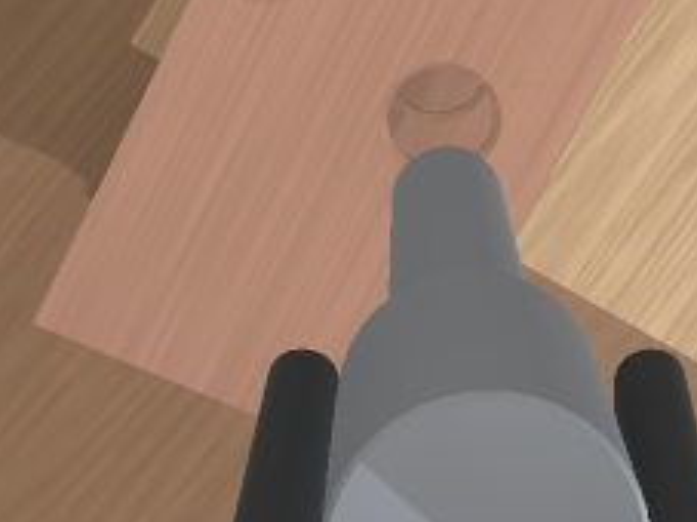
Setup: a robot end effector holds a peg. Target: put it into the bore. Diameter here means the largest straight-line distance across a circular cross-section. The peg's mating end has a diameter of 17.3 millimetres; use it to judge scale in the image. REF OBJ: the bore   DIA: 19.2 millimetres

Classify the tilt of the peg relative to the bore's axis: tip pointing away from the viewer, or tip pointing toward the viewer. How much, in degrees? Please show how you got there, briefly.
If it were straight, the peg would be seen about 25° from end-on
It's seen about 16° from end-on
Its tail end leans 25 - 16 = 9° toward the viewer, so its tip points away from the viewer
=> Away, 9°
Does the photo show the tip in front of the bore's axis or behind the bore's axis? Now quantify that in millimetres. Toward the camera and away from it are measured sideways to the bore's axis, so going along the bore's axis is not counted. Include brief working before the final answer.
Tip at [447, 201], bore at [440, 120]
Gap along the axis ≈ 34.9 mm
Pushed straight in, it lands at [441, 116]
Its miss has a component of 4.8 px toward the viewer
Scale that way ≈ 5.27 px/mm
Offset = 4.8 / 5.27 = 0.9 mm
=> In front, 0.9 mm
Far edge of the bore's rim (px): [444, 170]
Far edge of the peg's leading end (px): [451, 256]
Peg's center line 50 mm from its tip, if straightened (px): [461, 387]
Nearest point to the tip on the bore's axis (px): [447, 207]
